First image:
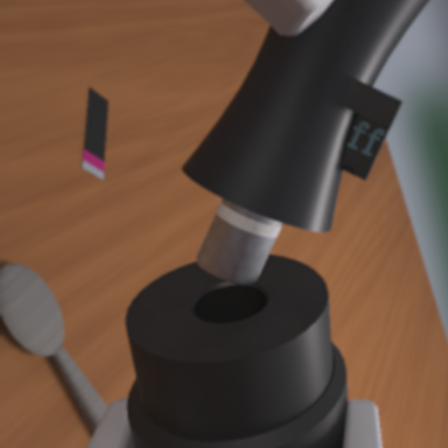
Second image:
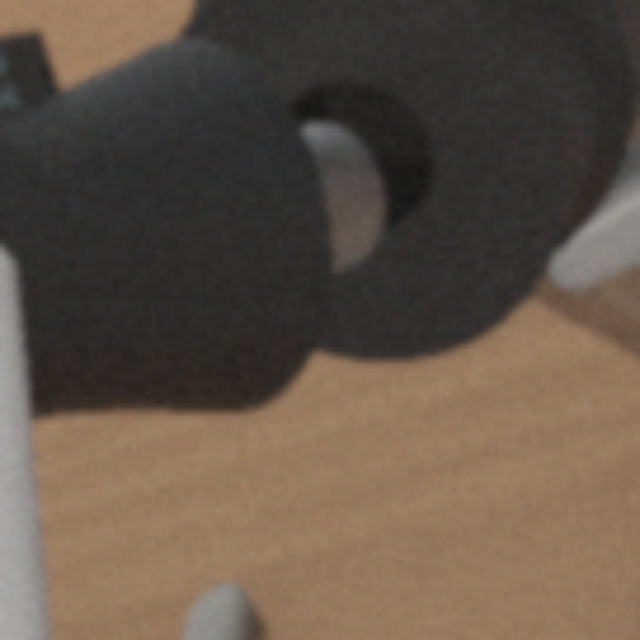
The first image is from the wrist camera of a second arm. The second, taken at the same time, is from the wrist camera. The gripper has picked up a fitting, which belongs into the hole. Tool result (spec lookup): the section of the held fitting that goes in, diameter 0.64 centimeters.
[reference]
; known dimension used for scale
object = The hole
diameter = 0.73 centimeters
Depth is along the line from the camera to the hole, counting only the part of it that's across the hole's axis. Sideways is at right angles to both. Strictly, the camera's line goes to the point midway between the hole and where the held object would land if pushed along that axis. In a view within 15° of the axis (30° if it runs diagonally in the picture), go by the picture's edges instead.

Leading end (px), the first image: (225, 270)
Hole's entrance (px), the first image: (230, 300)
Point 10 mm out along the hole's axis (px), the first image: (219, 214)
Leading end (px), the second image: (335, 194)
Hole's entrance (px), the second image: (352, 162)
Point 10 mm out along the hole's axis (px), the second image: (293, 258)
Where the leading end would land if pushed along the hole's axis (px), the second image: (355, 160)
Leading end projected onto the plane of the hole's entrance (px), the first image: (230, 301)

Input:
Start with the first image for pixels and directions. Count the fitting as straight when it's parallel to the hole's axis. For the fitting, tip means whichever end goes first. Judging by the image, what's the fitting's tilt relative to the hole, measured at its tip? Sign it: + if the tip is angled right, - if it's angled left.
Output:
-29°

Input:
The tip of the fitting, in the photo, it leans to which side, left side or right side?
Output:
left

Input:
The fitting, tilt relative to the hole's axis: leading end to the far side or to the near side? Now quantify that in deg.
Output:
11 deg to the near side

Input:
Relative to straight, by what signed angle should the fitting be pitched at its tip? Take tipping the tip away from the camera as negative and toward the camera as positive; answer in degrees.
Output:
-11°

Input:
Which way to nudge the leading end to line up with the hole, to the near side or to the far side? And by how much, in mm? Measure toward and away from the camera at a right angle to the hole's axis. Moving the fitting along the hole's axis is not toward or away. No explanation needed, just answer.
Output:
0.2 mm to the far side
